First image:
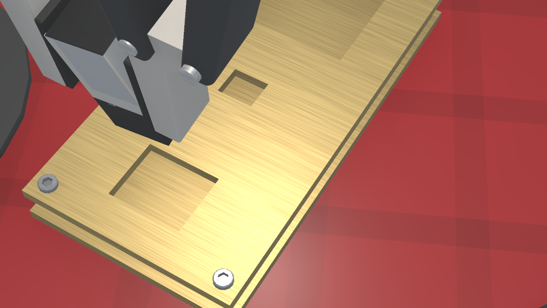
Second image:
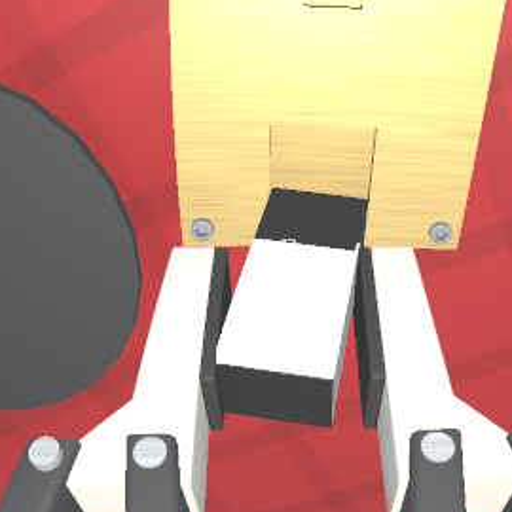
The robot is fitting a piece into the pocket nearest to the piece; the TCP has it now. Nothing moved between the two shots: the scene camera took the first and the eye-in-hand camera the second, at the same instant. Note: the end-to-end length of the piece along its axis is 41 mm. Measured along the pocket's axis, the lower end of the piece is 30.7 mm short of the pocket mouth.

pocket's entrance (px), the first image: (164, 186)
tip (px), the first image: (156, 113)
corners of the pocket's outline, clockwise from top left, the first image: (150, 143), (218, 179), (179, 231), (108, 193)
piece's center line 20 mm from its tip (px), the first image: (126, 72)
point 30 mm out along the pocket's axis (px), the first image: (154, 124)
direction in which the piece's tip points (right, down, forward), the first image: [0.27, 0.49, 0.83]
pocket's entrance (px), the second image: (321, 166)
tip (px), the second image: (319, 220)
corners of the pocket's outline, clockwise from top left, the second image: (269, 125), (377, 128), (368, 206), (268, 204)
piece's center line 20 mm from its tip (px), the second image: (299, 296)
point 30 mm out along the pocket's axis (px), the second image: (324, 230)
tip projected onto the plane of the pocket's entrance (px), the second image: (316, 156)
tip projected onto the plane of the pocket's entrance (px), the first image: (165, 178)
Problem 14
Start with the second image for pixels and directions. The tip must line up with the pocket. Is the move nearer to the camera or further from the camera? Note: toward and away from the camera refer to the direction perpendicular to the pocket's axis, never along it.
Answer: further
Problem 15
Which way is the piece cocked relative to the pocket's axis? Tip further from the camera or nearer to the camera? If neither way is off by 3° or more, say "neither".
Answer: nearer
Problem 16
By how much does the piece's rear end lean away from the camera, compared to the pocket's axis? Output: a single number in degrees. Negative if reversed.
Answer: 12
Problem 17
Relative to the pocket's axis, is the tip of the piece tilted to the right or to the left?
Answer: right
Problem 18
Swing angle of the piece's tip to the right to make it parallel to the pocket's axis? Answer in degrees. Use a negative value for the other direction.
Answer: -12
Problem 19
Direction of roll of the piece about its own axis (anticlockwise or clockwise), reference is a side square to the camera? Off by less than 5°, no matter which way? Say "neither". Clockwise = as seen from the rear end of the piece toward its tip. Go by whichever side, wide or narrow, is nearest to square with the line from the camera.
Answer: anticlockwise
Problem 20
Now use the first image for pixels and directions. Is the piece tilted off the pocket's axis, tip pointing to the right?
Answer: yes
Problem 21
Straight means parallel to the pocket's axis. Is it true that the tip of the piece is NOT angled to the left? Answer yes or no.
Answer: yes
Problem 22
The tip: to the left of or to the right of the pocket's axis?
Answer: right
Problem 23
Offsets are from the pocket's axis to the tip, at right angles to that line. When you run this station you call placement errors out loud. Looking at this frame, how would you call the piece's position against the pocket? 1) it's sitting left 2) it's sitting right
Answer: 2
